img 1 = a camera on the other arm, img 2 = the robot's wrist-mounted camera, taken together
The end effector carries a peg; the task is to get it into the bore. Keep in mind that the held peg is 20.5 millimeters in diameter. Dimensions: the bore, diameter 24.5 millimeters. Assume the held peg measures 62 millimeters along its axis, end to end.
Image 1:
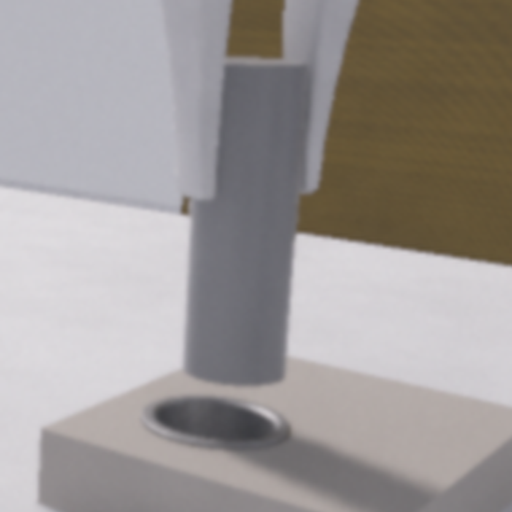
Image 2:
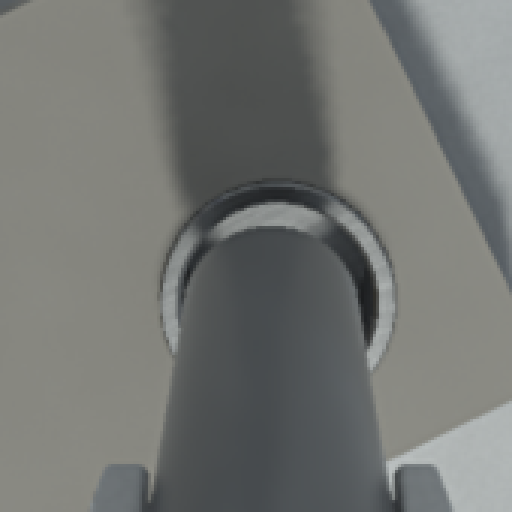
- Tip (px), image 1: (233, 371)
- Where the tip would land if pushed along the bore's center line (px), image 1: (229, 423)
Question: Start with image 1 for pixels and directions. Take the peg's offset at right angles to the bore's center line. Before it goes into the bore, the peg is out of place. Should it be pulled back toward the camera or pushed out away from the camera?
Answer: Pushed out
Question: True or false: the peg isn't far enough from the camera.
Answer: True
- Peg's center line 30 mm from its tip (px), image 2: (271, 471)
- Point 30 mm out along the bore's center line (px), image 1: (226, 275)
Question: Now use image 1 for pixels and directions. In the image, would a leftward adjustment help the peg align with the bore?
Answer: Yes
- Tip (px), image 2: (271, 313)
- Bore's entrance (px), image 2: (277, 303)
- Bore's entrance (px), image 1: (215, 417)
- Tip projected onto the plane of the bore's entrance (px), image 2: (271, 273)
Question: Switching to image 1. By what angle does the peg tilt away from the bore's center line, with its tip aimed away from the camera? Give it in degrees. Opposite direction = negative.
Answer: -1
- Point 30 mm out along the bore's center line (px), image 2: (279, 436)
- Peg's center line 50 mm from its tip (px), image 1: (249, 121)
